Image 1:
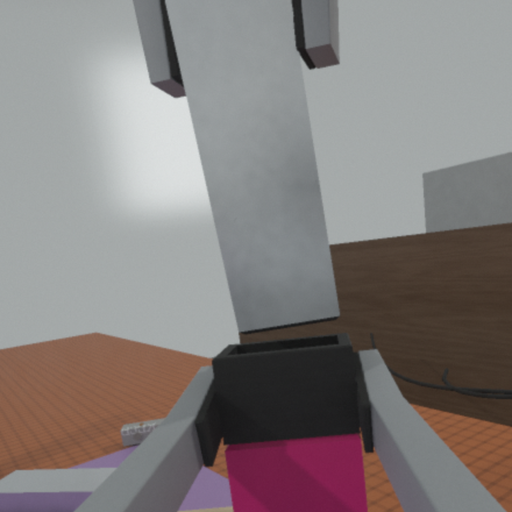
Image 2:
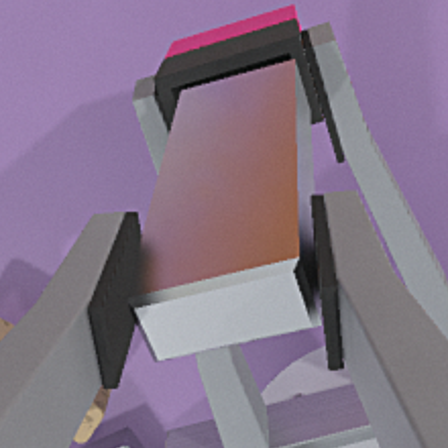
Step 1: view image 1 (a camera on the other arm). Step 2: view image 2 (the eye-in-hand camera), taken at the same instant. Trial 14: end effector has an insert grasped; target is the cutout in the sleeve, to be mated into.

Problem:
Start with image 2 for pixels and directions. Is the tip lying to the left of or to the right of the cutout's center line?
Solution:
Right
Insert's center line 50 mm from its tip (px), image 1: (251, 112)
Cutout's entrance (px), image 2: (239, 100)
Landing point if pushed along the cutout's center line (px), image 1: (293, 342)
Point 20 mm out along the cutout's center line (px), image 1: (275, 266)
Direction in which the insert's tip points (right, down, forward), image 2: [0.02, -0.50, 0.86]
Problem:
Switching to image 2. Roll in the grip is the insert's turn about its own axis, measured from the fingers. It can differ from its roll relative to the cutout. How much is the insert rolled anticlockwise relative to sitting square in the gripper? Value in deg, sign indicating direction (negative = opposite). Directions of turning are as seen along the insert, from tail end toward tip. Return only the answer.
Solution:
11
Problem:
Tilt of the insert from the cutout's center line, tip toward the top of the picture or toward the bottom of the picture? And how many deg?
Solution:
Up, 8 degrees
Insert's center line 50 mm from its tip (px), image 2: (233, 217)
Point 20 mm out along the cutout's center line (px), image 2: (236, 126)
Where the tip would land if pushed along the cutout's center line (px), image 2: (246, 91)
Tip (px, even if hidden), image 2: (246, 98)
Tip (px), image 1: (291, 322)
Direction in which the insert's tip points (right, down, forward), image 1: [0.17, 0.94, 0.30]
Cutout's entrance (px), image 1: (284, 344)
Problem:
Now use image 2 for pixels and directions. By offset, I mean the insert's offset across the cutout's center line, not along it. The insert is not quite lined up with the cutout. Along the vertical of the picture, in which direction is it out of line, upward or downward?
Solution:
Upward
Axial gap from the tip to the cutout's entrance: 5.4 mm
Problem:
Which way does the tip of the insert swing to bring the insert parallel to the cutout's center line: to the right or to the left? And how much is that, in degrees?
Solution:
Left, 1 degree
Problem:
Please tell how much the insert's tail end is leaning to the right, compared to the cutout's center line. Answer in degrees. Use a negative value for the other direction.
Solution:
-1
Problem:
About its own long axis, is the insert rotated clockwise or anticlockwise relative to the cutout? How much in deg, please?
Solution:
0 degrees
